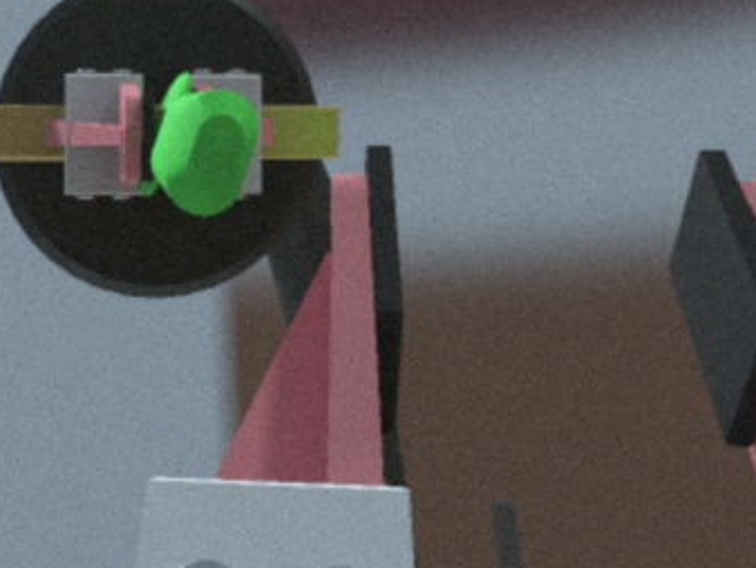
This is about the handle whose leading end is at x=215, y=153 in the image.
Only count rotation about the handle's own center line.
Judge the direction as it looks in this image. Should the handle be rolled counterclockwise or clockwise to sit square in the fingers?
counterclockwise
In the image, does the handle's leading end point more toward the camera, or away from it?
toward
